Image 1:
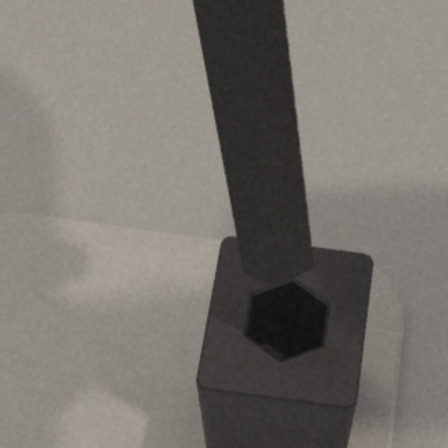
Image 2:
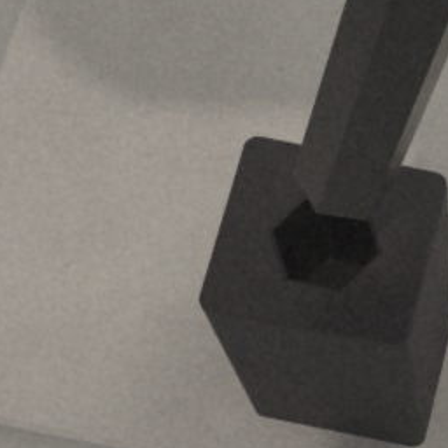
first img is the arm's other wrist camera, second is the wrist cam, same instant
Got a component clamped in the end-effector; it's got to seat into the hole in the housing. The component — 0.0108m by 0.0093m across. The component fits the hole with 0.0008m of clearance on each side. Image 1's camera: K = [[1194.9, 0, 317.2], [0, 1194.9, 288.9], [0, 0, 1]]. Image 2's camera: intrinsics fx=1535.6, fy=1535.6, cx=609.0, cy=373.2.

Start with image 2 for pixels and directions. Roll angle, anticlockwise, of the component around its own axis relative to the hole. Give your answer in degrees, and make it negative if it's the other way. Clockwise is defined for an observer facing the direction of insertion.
11
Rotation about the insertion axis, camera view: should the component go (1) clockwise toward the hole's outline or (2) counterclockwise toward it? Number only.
1
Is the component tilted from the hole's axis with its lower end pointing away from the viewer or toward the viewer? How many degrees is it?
toward, 1 degree
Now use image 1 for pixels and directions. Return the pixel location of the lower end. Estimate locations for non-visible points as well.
x=278, y=258
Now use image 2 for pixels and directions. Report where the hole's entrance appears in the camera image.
x=325, y=239
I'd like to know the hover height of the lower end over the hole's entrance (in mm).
13 mm
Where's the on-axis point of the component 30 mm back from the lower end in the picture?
x=401, y=21
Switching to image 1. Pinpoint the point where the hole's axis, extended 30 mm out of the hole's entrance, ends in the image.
x=291, y=220
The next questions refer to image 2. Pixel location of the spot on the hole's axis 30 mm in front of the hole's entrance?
x=293, y=120
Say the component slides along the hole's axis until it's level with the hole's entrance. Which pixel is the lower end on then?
x=353, y=230
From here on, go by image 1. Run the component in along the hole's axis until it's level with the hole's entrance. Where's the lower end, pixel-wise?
x=277, y=299
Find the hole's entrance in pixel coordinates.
x=287, y=319
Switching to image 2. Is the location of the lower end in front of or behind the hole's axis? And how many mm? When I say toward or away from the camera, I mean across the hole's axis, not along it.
0 mm
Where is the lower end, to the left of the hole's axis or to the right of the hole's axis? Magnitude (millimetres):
right, 3 mm
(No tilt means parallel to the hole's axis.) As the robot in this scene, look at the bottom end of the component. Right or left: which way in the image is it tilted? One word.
left
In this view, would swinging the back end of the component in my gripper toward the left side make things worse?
No
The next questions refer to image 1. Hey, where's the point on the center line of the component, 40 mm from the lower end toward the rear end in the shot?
x=241, y=16
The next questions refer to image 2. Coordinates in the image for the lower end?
x=342, y=181
